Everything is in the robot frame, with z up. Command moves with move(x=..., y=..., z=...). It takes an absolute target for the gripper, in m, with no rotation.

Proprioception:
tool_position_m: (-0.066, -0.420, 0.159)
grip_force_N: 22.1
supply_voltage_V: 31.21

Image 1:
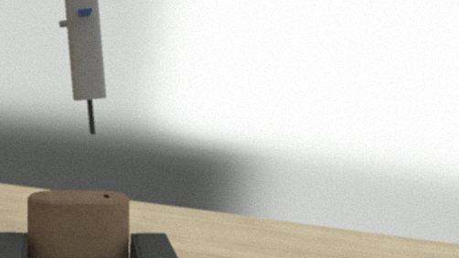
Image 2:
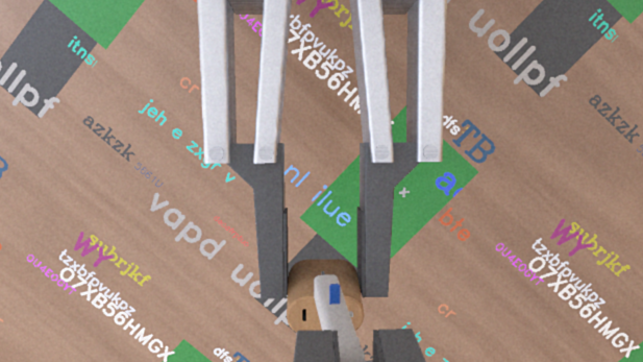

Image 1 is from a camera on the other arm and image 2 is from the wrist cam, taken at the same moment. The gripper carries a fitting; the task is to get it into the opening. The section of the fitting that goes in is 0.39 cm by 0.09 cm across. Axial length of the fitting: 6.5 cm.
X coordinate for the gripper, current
-0.066 m

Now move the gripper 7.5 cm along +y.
move(x=-0.066, y=-0.345, z=0.159)
